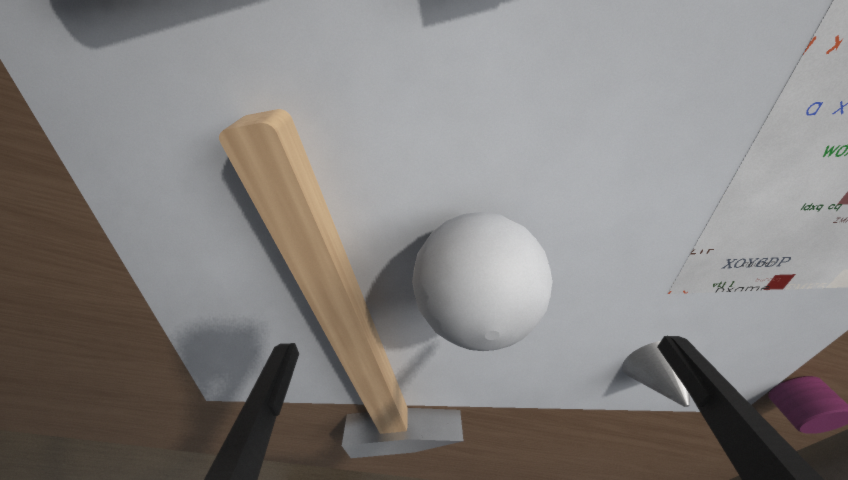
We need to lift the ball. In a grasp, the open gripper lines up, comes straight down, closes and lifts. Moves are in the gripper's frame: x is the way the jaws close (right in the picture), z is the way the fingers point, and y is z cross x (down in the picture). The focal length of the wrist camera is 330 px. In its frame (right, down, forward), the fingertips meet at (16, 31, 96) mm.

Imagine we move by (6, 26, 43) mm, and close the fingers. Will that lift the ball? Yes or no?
Yes
